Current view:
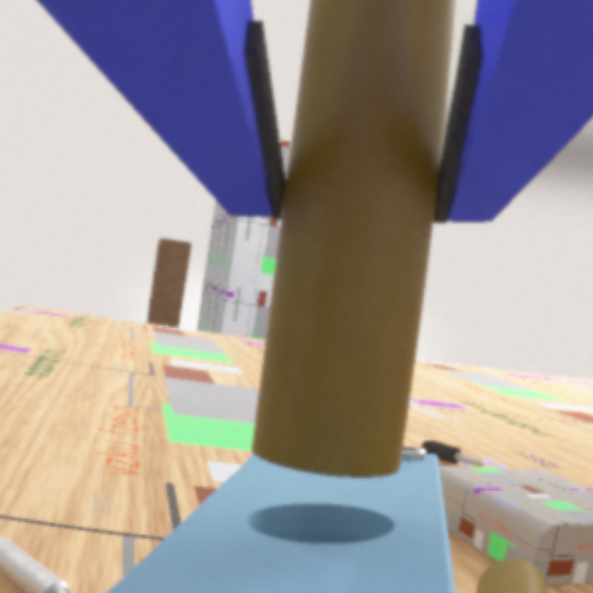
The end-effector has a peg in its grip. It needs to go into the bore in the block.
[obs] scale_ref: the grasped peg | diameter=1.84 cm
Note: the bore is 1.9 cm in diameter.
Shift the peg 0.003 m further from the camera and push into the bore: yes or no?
No. Swing the peg's back end 6 degrees to the left, pivoting on its tip. Then make that move, and guide it straight in.
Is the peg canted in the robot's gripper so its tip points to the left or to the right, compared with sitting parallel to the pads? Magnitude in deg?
Left, 6 degrees
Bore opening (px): (320, 521)
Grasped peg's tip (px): (325, 458)
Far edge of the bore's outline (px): (321, 503)
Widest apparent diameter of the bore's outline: 148 px
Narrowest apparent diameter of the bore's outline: 40 px
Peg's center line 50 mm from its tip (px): (376, 56)
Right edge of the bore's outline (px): (394, 523)
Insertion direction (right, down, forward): [-0.03, 1.00, -0.05]
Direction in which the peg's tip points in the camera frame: [-0.13, 0.99, -0.03]
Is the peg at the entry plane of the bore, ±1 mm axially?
No
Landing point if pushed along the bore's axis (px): (322, 529)
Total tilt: 6 degrees
